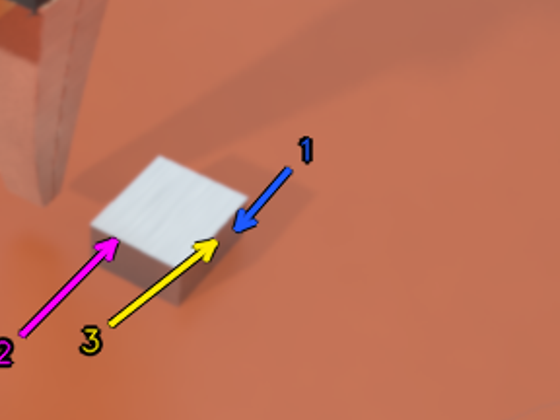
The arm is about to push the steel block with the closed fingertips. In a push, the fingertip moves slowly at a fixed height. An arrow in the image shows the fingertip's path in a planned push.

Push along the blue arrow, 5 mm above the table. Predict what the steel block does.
It slides, and turns clockwise by about 10° (seen from above).
